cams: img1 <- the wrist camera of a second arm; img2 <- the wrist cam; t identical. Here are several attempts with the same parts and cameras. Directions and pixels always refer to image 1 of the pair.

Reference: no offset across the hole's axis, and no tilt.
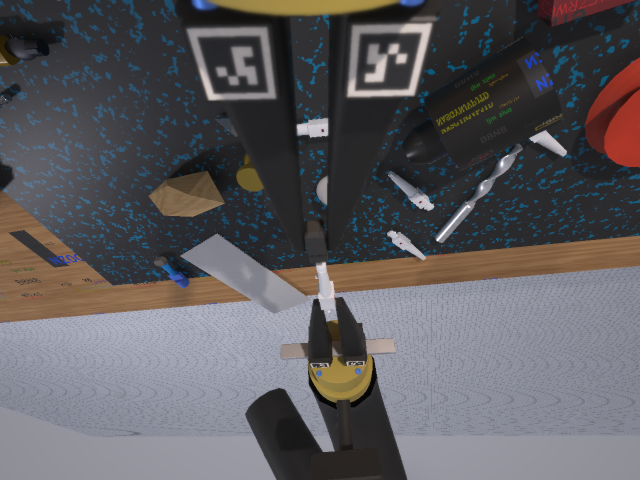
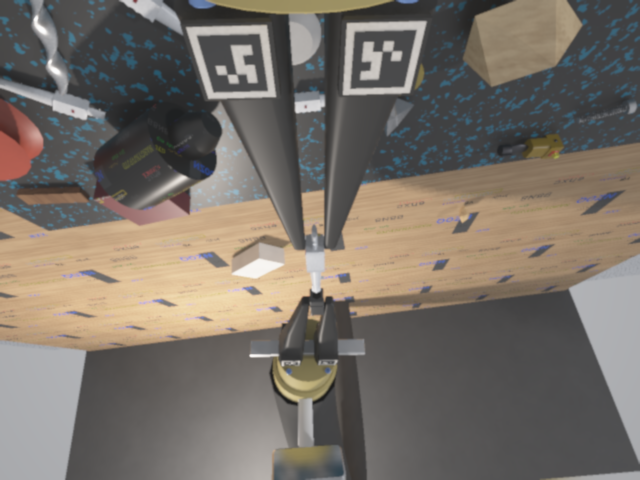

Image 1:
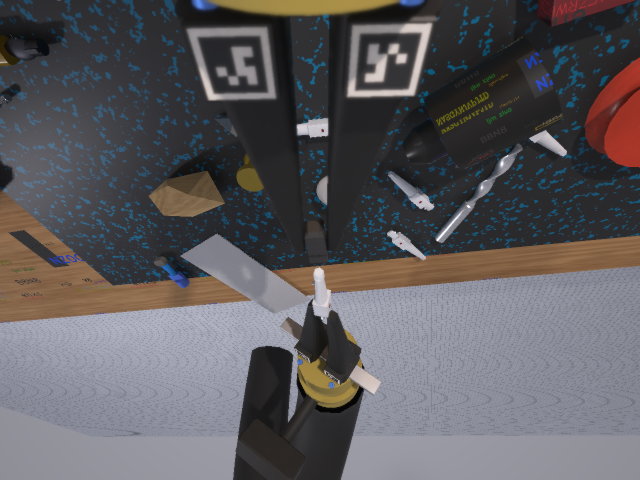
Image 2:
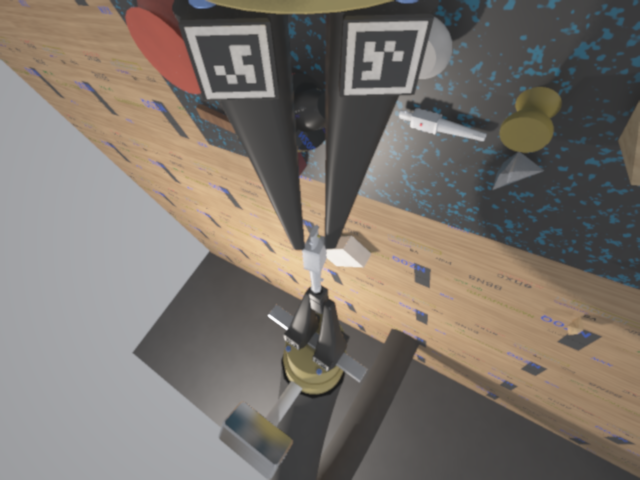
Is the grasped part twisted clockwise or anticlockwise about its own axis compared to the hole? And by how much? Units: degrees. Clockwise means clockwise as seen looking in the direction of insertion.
anticlockwise, 15°
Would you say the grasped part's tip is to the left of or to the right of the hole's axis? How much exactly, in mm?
left, 1.9 mm
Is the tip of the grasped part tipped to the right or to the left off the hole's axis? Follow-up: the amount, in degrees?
right, 2°
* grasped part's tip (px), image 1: (318, 271)
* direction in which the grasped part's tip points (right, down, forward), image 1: [-0.05, -0.54, -0.84]

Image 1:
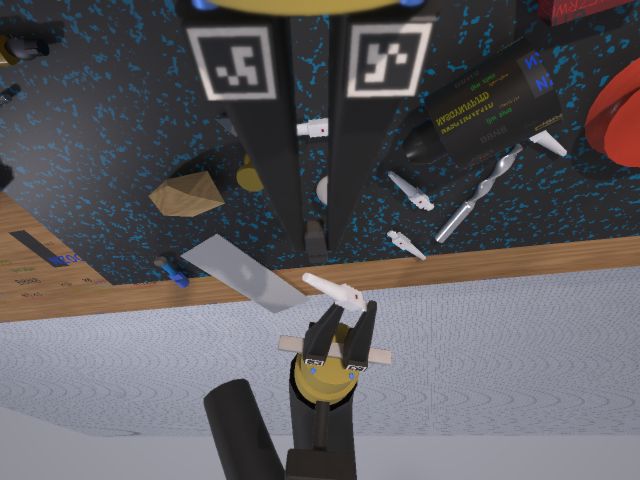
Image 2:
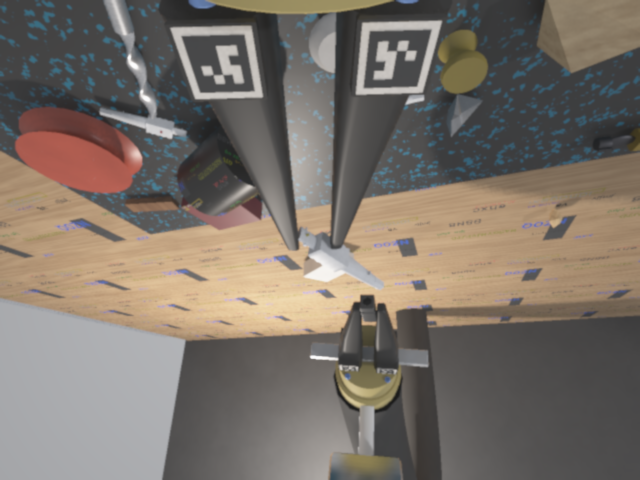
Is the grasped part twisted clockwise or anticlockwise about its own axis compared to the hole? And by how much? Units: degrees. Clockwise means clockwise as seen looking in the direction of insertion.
0°
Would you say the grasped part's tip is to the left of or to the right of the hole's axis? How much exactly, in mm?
left, 9.4 mm
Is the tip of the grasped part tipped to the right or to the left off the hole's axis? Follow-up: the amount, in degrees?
left, 33°
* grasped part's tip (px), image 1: (305, 276)
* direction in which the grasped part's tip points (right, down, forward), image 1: [-0.62, -0.39, -0.68]

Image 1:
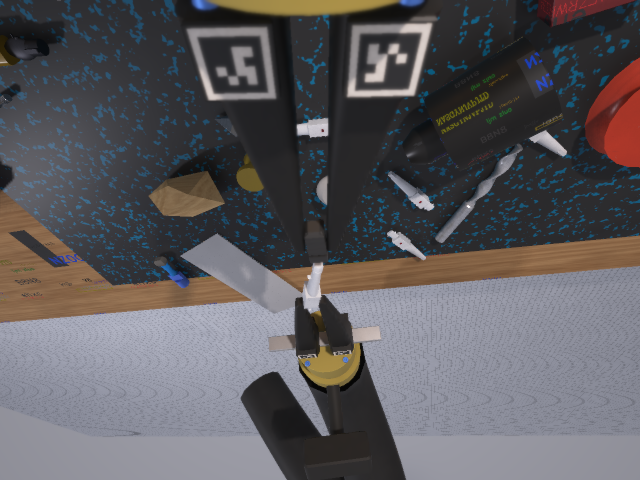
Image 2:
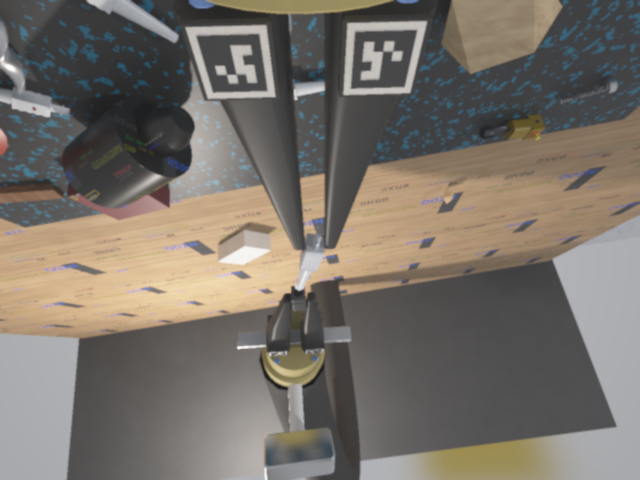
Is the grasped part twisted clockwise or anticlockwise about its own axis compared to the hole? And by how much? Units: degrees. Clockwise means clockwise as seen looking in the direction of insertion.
clockwise, 5°
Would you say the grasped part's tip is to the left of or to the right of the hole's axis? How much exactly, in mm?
left, 1.2 mm
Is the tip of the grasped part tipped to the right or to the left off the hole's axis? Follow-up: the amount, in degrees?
right, 11°
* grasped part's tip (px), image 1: (318, 264)
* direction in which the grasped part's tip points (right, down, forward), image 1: [0.11, -0.52, -0.85]
